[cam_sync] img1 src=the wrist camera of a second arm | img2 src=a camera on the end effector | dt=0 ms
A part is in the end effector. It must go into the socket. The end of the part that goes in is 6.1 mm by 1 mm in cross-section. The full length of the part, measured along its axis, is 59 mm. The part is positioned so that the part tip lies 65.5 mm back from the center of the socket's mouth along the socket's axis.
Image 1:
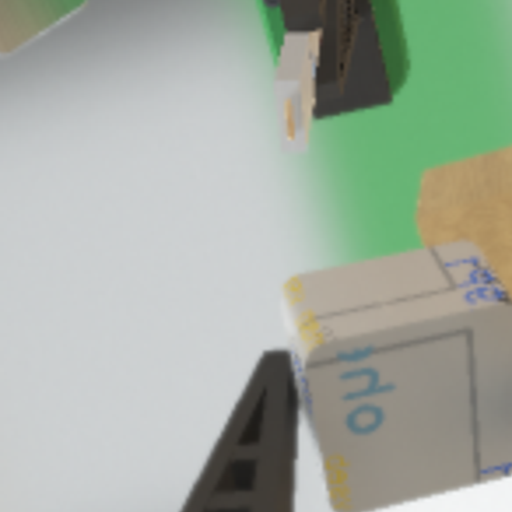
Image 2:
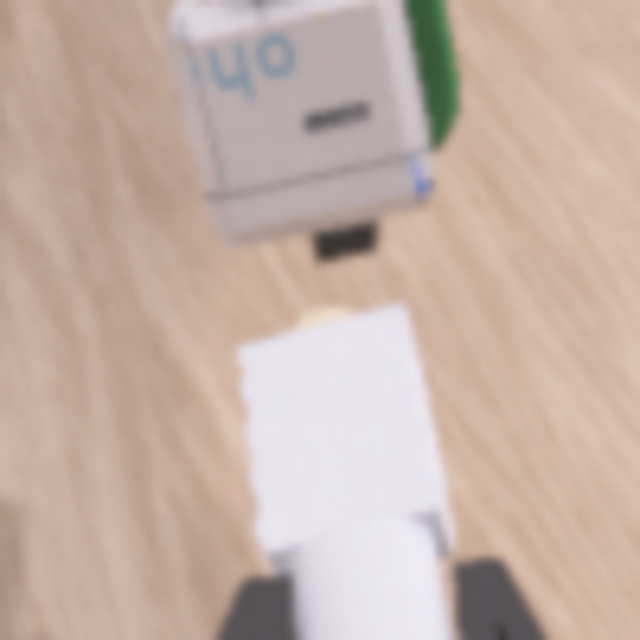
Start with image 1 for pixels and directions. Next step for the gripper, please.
Swing the part's rear end 15° to the left and 6° toward the viewer, pivoting on its tip. Twist it 3° clockwise, as seen from its rear end. Shift the part 1.6 mm away from the viewer. Then slide it straight in.
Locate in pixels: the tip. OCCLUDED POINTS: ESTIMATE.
(287, 130)
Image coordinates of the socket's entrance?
(393, 359)
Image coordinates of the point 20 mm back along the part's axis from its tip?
(297, 83)
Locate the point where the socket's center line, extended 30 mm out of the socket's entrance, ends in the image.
(337, 242)
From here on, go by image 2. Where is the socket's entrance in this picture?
(337, 117)
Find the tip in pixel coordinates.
(321, 311)
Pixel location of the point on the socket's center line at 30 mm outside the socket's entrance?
(340, 190)
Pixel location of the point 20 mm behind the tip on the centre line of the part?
(347, 473)
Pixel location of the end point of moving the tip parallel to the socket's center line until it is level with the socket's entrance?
(320, 121)
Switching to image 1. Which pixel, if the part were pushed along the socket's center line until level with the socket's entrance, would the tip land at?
(391, 347)
